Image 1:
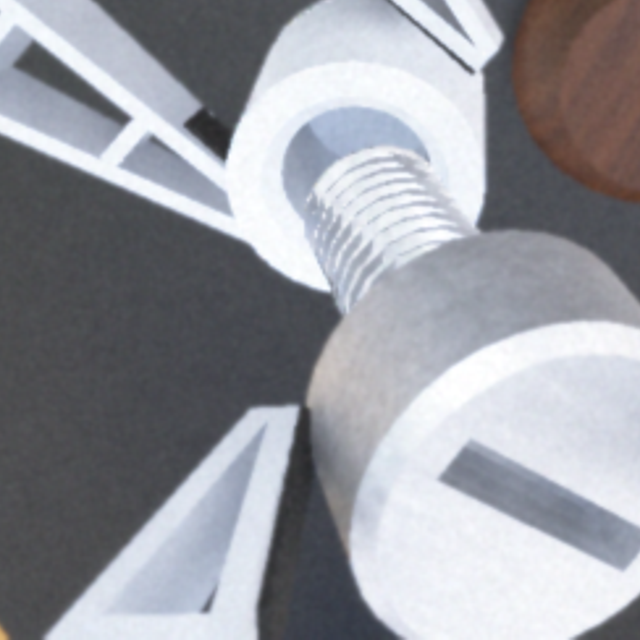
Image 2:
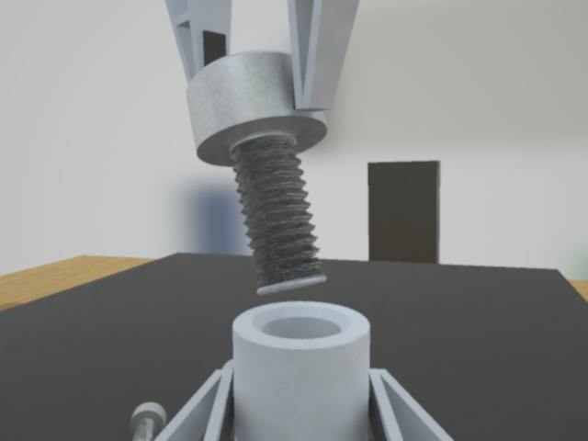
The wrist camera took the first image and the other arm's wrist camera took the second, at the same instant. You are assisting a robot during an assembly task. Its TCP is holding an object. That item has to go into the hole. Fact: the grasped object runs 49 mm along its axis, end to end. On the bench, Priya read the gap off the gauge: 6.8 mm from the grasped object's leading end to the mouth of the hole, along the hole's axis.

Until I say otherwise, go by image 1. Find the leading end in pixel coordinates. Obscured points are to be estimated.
(372, 208)

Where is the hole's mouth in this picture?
(355, 183)

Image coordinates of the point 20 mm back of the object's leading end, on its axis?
(430, 305)

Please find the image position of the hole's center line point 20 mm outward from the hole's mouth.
(337, 273)

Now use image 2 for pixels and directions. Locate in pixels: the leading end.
(292, 288)

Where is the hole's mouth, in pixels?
(301, 320)

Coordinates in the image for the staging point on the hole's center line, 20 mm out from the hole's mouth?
(301, 228)

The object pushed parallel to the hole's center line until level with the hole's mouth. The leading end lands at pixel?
(292, 318)

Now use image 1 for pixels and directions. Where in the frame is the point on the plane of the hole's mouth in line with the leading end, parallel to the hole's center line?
(377, 180)

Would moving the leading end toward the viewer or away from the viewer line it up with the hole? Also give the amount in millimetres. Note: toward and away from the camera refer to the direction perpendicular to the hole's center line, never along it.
0.8 mm away

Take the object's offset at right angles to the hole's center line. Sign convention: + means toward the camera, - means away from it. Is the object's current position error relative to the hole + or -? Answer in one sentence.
The error is +.

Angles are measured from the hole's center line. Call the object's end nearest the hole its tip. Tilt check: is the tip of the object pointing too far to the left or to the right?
left

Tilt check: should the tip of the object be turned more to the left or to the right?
right

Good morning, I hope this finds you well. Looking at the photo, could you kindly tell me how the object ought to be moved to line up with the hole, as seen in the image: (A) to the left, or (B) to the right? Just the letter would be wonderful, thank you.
A

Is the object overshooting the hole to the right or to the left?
right
